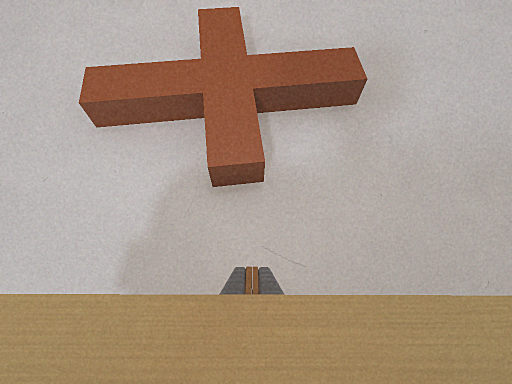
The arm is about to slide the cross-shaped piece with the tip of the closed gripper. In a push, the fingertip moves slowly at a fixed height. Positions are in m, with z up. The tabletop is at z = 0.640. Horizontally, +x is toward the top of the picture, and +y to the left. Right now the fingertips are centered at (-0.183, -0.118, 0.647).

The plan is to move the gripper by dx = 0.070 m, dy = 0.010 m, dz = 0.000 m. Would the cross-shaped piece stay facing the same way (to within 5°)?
Yes
